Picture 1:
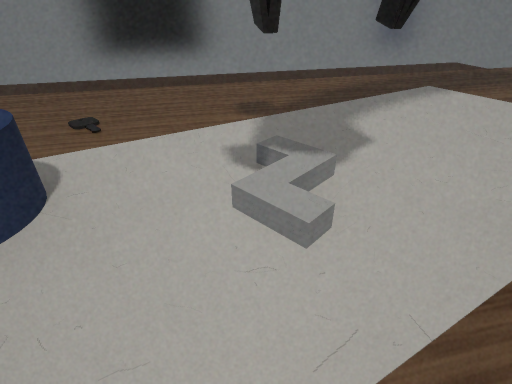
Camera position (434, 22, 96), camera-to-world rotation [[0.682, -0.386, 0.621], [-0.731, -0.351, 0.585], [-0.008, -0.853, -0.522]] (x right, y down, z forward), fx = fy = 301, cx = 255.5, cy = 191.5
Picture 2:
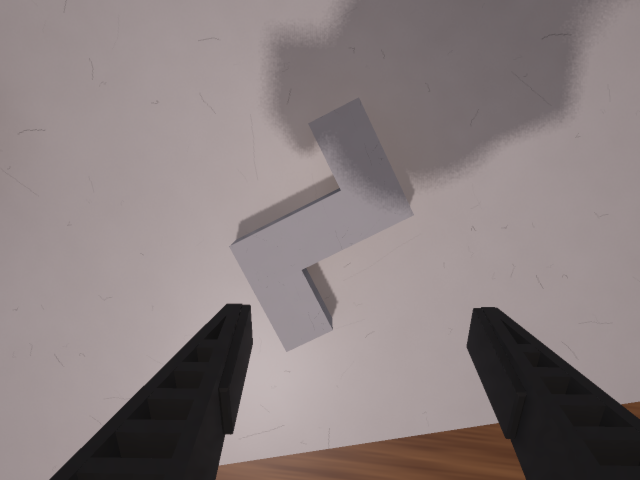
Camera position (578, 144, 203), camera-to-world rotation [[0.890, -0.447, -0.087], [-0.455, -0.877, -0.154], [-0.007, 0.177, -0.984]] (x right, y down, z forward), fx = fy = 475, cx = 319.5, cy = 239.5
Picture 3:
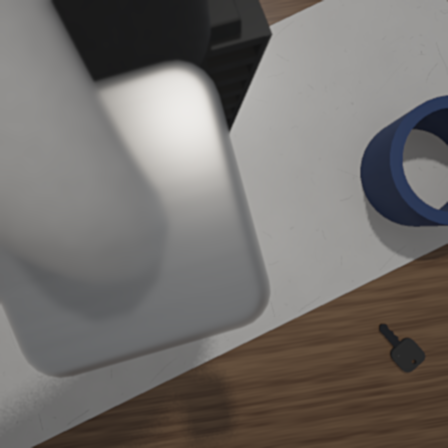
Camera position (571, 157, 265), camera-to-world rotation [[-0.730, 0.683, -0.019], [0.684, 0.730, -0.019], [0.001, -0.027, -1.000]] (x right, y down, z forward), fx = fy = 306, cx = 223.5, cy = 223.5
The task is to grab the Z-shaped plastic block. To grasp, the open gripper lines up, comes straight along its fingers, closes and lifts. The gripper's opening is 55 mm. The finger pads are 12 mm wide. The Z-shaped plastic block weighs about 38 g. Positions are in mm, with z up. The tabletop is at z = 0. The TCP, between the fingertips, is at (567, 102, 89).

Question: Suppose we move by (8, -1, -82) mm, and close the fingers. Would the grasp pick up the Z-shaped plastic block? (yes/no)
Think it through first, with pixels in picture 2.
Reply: Open fingertips: (298, 248) and (428, 250)
Their height above the table: 6 mm
Way in: a finger hits the Z-shaped plastic block at (285, 273).
Answer: no
